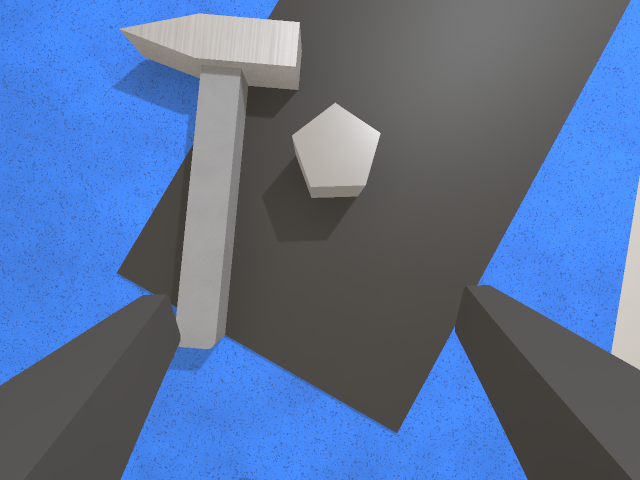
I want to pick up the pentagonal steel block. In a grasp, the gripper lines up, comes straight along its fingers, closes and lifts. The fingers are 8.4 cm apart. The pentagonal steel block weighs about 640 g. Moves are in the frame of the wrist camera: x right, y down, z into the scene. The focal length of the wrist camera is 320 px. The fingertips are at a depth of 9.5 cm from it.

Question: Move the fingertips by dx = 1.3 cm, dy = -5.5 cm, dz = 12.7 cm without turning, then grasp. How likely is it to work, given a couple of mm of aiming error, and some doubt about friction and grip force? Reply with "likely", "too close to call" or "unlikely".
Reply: too close to call

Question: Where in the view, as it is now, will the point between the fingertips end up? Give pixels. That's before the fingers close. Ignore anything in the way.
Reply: (337, 191)

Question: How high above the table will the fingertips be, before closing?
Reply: 1.9 cm

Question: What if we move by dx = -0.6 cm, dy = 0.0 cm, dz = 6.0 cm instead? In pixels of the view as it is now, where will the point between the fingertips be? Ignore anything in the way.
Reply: (305, 284)

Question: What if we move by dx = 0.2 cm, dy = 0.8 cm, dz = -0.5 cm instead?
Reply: (326, 343)

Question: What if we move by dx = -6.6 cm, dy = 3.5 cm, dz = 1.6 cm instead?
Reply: (126, 402)

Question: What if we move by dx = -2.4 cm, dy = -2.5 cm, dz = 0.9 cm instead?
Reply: (243, 229)

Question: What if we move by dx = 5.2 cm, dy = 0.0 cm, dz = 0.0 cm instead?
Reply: (492, 312)

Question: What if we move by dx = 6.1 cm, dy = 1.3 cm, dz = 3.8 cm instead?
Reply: (464, 323)

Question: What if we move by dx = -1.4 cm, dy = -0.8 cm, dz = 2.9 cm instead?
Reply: (281, 273)

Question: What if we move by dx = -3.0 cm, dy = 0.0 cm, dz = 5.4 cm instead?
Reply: (253, 286)
